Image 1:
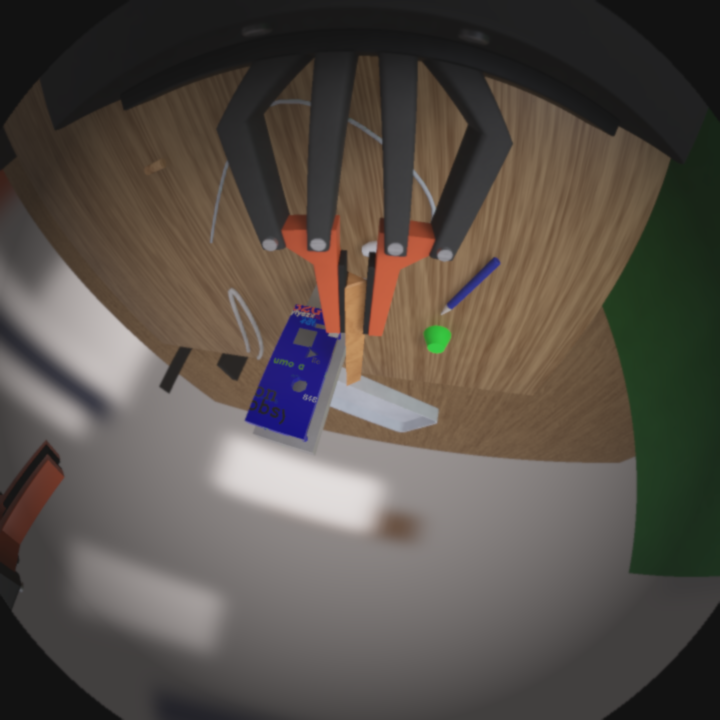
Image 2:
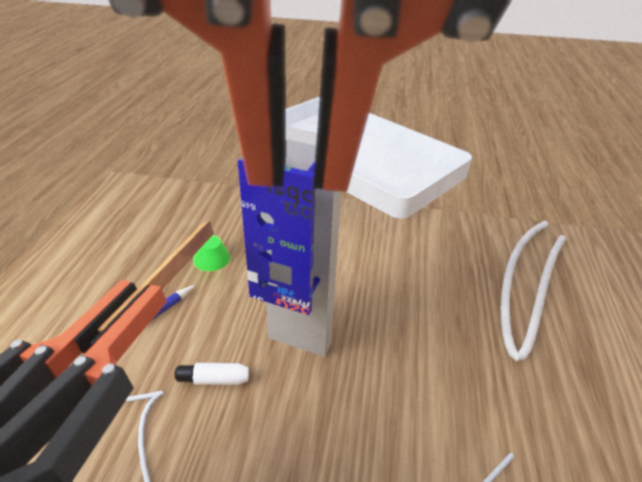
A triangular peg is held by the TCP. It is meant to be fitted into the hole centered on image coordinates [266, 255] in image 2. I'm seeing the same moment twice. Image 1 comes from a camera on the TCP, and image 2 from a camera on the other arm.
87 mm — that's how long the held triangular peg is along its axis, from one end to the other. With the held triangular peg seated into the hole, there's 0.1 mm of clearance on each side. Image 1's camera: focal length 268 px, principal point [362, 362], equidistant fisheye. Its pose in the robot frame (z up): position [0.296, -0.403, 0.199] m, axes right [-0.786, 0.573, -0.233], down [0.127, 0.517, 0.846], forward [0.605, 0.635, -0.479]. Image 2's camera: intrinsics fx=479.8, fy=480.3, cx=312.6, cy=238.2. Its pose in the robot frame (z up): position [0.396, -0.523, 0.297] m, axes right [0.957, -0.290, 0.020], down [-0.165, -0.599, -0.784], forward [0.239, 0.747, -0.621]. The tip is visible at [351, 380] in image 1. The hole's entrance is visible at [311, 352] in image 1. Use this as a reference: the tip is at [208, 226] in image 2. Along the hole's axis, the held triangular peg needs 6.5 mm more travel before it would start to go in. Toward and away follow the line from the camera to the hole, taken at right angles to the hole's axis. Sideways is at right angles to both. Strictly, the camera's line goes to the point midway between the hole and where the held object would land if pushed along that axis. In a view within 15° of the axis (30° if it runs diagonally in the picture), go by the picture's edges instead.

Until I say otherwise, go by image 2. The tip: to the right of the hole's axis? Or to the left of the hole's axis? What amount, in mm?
left, 37.0 mm
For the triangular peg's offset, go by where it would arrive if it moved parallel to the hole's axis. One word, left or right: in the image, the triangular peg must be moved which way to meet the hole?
right
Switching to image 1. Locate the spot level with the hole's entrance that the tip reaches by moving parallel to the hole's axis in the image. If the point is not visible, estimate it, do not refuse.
[351, 384]
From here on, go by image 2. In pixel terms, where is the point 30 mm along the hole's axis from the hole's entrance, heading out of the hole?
[242, 288]
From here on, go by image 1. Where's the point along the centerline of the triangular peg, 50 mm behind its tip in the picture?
[352, 335]
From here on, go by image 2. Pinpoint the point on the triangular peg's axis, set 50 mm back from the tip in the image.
[155, 280]
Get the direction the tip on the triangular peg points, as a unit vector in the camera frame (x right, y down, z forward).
[0.37, -0.57, 0.73]
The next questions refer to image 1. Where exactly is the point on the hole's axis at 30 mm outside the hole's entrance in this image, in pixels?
[305, 327]
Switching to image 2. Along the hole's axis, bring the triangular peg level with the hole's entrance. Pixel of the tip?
[214, 219]
